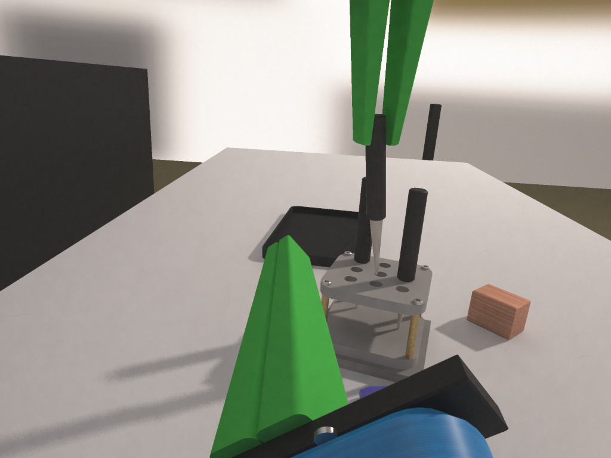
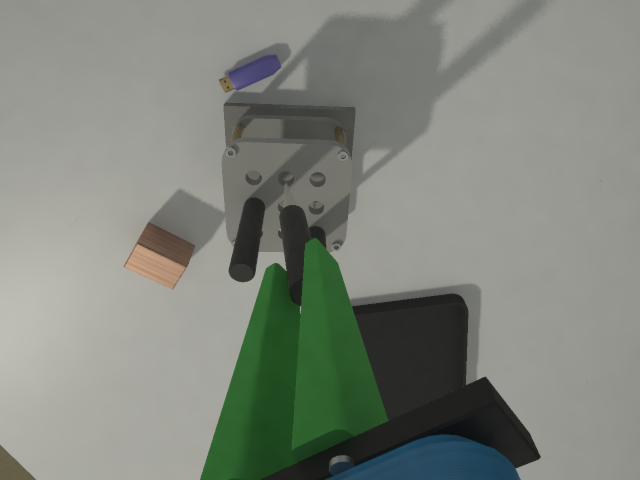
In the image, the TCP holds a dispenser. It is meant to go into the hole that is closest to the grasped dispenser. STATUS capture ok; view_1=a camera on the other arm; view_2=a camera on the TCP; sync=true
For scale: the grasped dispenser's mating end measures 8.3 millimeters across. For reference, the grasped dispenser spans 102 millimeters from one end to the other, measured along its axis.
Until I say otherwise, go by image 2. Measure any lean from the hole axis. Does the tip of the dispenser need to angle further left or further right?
Further right
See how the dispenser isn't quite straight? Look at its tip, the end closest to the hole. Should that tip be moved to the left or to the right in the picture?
Right
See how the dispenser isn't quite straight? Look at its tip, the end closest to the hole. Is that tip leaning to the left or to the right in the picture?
Left
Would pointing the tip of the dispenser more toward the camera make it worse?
No
